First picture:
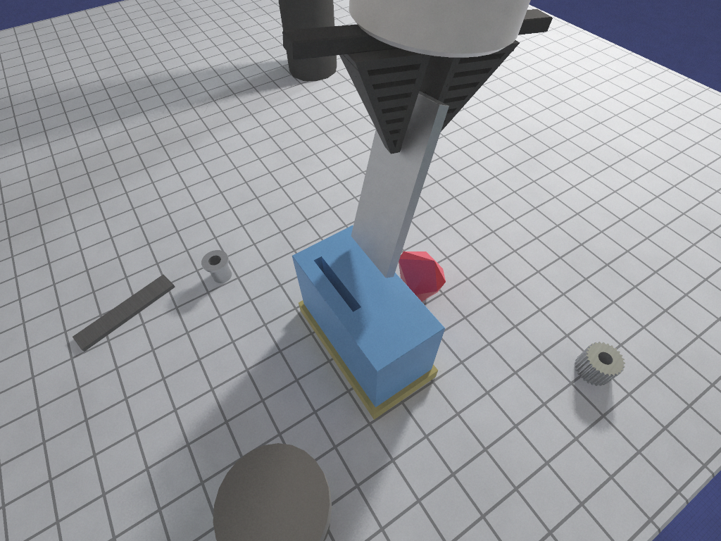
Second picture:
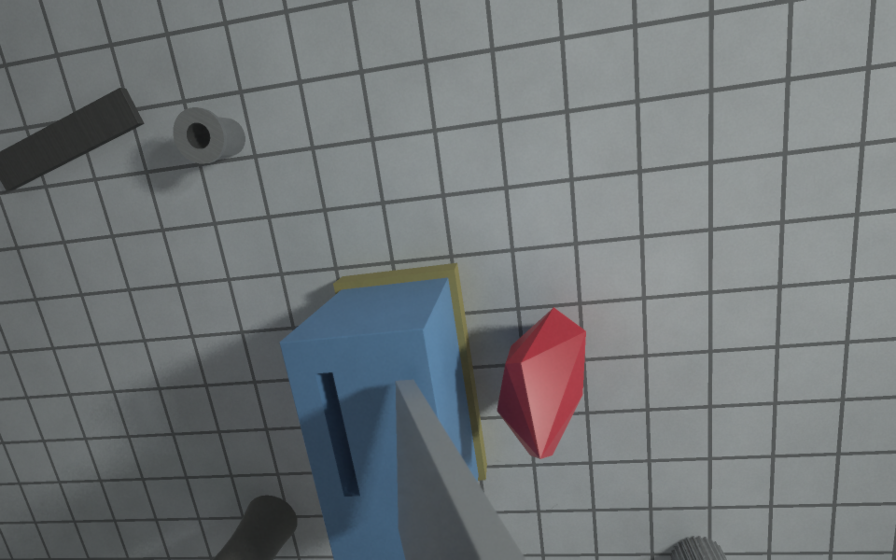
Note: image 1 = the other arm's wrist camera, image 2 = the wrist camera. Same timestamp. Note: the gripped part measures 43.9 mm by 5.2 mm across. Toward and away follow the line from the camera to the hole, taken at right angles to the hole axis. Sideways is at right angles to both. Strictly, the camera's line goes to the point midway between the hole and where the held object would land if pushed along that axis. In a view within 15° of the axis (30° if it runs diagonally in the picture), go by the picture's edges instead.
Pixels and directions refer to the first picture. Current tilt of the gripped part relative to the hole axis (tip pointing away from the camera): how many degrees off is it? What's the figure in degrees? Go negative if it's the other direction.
-19
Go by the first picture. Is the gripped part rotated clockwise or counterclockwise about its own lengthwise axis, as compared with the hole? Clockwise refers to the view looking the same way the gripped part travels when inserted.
clockwise
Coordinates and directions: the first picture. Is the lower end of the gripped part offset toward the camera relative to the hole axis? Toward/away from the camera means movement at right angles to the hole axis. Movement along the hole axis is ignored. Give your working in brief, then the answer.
The first picture: tip at [370, 255], hole at [336, 282]
The second picture: tip at [405, 454], hole at [338, 436]
Let g be the gap along the axis, d the offset away from the first picture's camera, and s the offset to the right in the first picture
s ≈ 21.0 mm
In the first picture it looks 13.5 mm out along the axis: 0.57 g + 0.82 d - 0.06 s = 13.5
In the second picture it looks -4.9 mm out along the axis: 0.62 g - 0.78 d - 0.1 s = -4.9
Solving: g = 9.7 mm, d = 11.3 mm
Answer: no
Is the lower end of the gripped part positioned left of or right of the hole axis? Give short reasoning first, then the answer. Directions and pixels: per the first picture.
Tip at [370, 255], hole at [336, 282]
Gap along the axis ≈ 9.8 mm
Pushed straight in, it lands at [370, 265]
Its miss has a component of 35.2 px right
Scale that way ≈ 1.67 px/mm
Offset = 35.2 / 1.67 = 21.1 mm
Answer: right
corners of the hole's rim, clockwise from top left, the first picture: [313, 260], [321, 256], [361, 307], [353, 312]
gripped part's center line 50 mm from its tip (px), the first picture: [393, 175]
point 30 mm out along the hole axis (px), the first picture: [332, 250]
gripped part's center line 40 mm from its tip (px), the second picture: [433, 532]
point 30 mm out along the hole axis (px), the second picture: [299, 503]
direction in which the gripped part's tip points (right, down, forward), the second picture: [-0.23, -0.06, 0.97]
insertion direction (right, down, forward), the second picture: [0.12, -0.26, 0.96]
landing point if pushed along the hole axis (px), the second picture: [412, 435]
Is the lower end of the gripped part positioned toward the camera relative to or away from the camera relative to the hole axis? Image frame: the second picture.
toward
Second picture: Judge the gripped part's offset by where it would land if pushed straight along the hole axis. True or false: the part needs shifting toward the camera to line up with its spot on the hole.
False
